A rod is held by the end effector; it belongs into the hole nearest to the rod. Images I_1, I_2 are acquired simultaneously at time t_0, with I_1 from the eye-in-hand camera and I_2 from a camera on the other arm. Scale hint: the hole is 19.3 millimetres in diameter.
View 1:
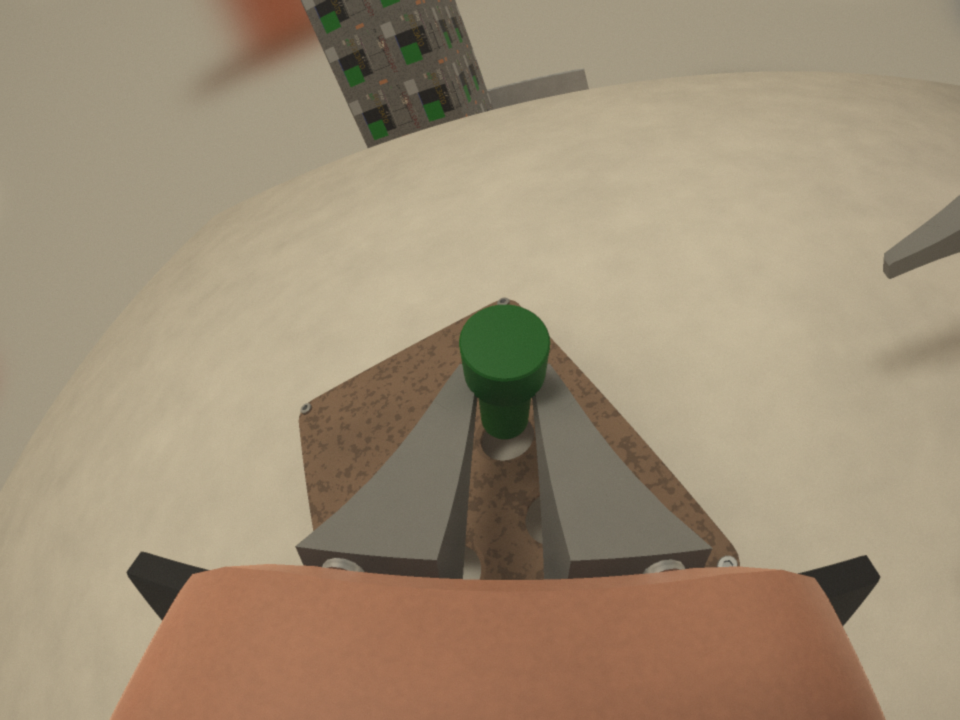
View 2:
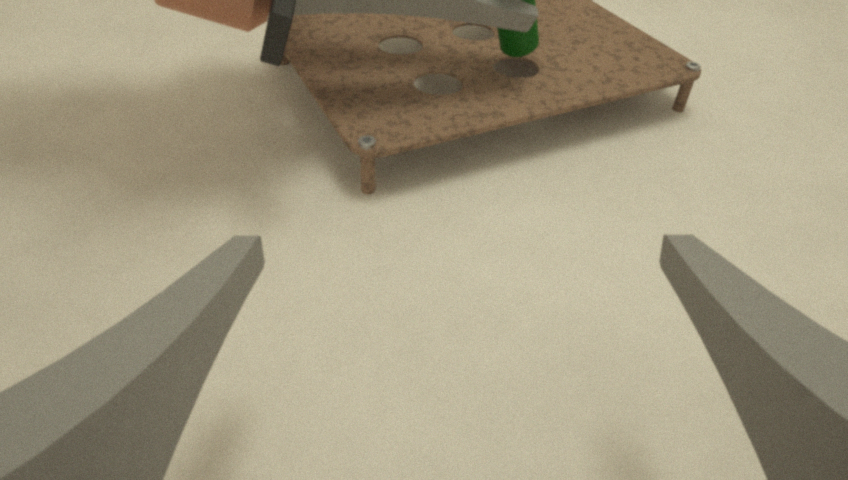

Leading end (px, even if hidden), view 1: (504, 418)
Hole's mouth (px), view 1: (506, 434)
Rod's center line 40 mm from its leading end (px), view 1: (504, 356)
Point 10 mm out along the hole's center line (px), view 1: (498, 417)
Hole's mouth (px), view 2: (516, 64)
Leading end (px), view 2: (519, 46)
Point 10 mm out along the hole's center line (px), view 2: (519, 40)
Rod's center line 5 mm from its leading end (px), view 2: (518, 36)
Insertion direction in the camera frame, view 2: [-0.04, 0.75, 0.66]
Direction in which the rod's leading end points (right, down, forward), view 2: [0.22, 0.53, 0.82]
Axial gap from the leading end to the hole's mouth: 8.7 mm
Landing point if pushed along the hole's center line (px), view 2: (516, 66)
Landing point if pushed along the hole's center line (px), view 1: (511, 433)
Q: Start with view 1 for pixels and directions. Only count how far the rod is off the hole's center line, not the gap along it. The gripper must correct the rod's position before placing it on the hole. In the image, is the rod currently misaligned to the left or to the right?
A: To the right
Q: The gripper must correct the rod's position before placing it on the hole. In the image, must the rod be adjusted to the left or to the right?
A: To the left
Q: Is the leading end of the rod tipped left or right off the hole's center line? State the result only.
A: Left
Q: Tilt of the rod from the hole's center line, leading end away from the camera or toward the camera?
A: Away
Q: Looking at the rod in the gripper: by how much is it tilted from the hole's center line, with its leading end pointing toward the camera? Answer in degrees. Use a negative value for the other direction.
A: -20
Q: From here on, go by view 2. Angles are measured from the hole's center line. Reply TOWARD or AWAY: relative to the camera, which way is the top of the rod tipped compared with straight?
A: TOWARD
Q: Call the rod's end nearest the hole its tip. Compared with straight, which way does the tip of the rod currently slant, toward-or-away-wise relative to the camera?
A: Away from the camera
